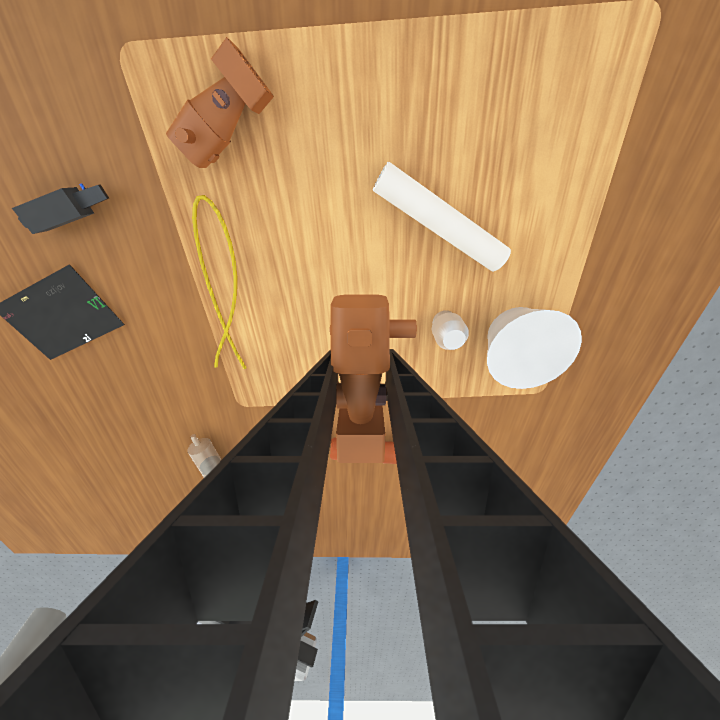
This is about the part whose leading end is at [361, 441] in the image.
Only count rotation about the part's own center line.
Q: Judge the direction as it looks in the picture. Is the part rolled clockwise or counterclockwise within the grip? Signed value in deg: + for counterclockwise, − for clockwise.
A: 0
